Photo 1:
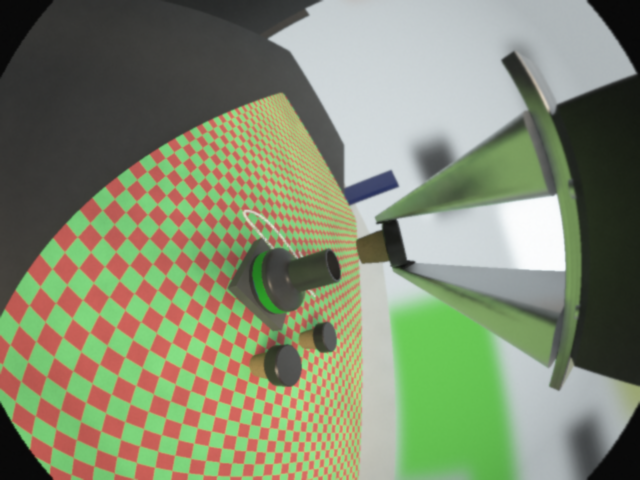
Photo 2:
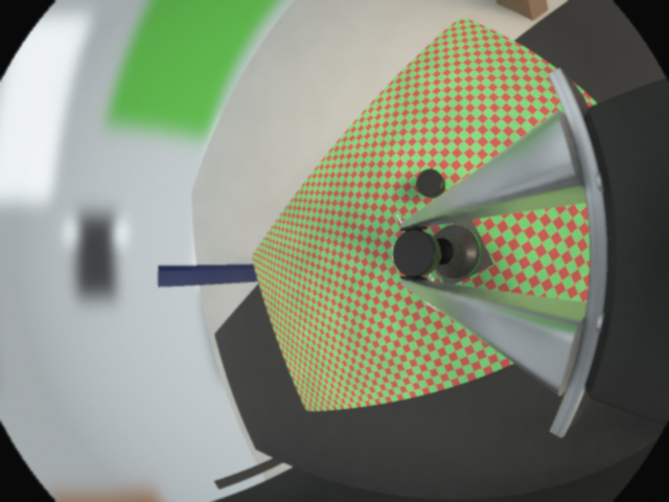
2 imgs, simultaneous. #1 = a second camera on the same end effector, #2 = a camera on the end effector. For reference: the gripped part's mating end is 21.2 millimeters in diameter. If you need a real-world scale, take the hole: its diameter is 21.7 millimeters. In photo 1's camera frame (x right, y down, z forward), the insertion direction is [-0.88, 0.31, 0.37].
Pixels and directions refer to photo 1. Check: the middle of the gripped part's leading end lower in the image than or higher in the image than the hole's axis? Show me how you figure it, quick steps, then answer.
Leading end at (359, 251), hole at (333, 265)
Gap along the axis ≈ 20.4 mm
Pushed straight in, it lands at (332, 260)
Its miss has a component of 5.2 px up in the image
Scale that way ≈ 1.43 px/mm
Offset = 5.2 / 1.43 = 3.6 mm
Answer: higher
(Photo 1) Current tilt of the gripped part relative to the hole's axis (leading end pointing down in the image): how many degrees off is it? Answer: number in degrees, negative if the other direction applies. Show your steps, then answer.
Leading end at (359, 251)
20 mm back along its center line: (388, 244)
If it were straight, that would be at (388, 242)
The difference has a component of 2.4 px down in the image
At about 1.53 px/mm, that's 2.4 / 1.53 = 1.6 mm
Its rear end leans asin(1.6 / 20) = 5° that way, so its leading end points up in the image
Answer: -5
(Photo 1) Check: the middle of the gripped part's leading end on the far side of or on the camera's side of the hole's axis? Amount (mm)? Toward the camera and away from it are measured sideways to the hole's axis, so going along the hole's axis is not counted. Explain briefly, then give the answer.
Photo 1: leading end at (359, 251), hole at (333, 265)
Photo 2: leading end at (430, 256), hole at (440, 251)
Let g be the gap along the axis, d the offset away from photo 1's camera, and s the offset downward in photo 1
s ≈ -3.6 mm
In photo 1 it looks 19.4 mm out along the axis: 0.94 g + 0.35 d = 19.4
In photo 2 it looks 7.8 mm out along the axis: 0.31 g + 0.94 d - 0.16 s = 7.8
Solving: g = 20.3 mm, d = 1.0 mm
Answer: 1.0 mm to the far side
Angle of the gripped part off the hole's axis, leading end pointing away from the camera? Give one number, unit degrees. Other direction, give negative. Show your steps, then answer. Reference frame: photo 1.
If it were straight, the gripped part would be seen about 77° from end-on
It's seen about 78° from end-on
Its rear end leans 78 - 77 = 1° away from the camera, so its leading end points towards the camera
Answer: -1
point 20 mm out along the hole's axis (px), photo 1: (360, 256)
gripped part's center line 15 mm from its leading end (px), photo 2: (422, 254)
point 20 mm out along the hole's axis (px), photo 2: (432, 251)
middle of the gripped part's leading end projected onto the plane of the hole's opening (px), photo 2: (438, 255)
